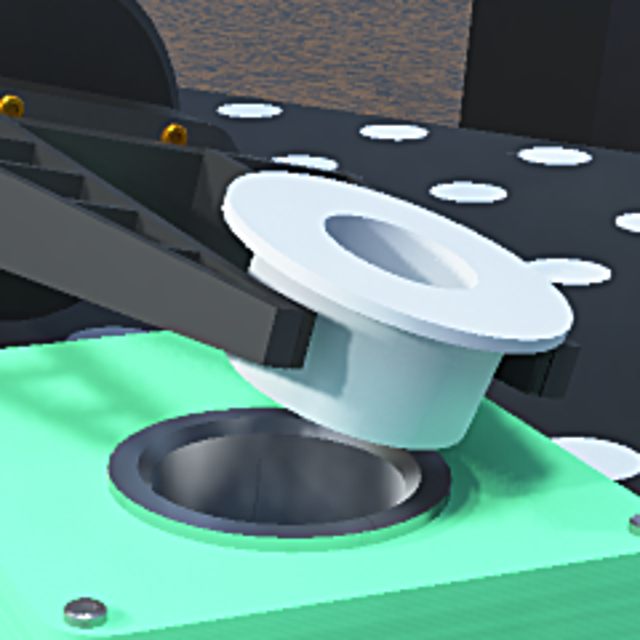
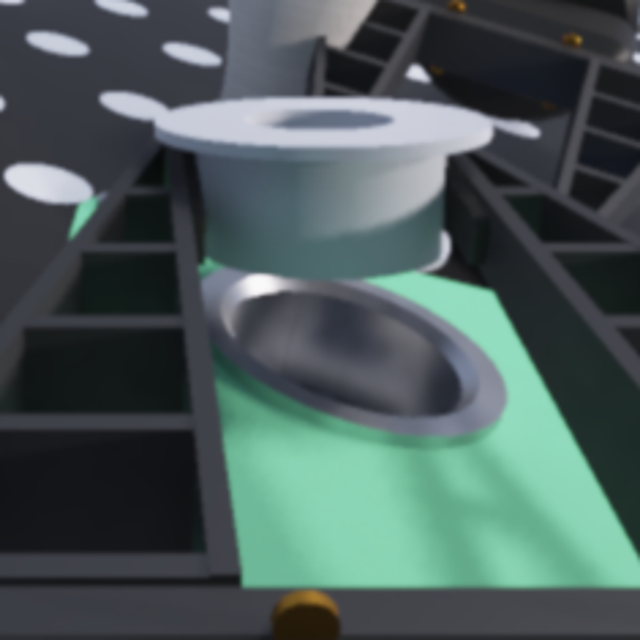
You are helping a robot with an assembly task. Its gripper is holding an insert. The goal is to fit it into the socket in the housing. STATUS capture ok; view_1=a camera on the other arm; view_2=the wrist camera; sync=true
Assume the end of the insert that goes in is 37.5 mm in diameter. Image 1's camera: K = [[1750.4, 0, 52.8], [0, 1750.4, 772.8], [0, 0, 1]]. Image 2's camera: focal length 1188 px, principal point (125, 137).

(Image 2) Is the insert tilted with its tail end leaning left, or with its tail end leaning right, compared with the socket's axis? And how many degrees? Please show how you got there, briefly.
Leading end at (318, 247)
20 mm back along its center line: (319, 120)
If it were straight, that would be at (356, 129)
The difference has a component of 38.4 px left
At about 6.66 px/mm, that's 38.4 / 6.66 = 5.8 mm
Its tail end leans asin(5.8 / 20) = 17° that way, so its leading end points right
So: Left, 17°

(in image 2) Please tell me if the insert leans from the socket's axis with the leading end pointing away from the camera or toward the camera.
Toward

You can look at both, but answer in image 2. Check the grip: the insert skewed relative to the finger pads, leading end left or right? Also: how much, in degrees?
Right, 1°
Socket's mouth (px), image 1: (277, 467)
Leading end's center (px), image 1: (344, 382)
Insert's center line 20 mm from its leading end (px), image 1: (400, 252)
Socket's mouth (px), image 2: (348, 339)
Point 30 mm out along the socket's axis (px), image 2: (407, 166)
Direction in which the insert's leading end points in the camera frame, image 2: [0.02, 0.99, 0.16]
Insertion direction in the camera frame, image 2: [-0.23, 0.92, 0.33]
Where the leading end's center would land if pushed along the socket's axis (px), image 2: (295, 318)
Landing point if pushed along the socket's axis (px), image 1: (337, 466)
